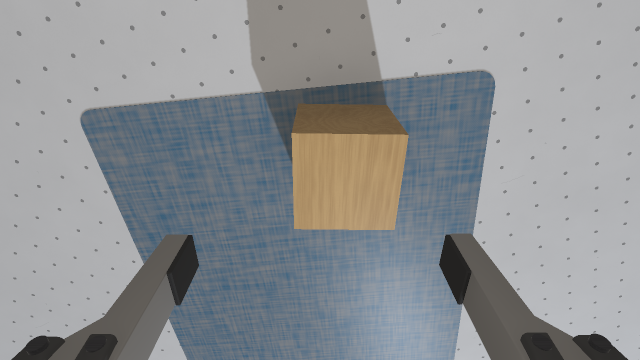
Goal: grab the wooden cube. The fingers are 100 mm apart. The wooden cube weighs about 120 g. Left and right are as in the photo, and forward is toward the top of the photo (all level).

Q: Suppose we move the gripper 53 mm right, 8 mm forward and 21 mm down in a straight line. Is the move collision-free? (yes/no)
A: yes
